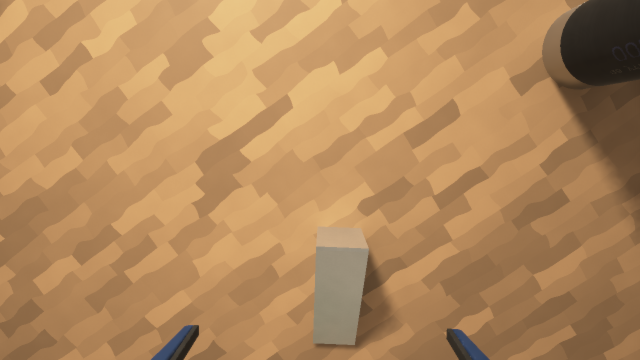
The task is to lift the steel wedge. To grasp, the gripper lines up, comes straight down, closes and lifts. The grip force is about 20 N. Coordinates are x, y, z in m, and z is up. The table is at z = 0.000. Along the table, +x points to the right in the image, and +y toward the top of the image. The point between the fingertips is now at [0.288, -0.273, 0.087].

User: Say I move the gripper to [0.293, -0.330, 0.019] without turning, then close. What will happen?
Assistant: The fingers miss it, and close on air.

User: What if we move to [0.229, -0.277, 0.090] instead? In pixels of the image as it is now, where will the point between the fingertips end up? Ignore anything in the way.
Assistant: [163, 345]

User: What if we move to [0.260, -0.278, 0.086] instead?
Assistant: [248, 339]

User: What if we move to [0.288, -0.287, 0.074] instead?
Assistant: [322, 343]

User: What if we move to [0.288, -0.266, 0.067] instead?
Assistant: [322, 287]

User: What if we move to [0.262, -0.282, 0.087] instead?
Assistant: [254, 350]
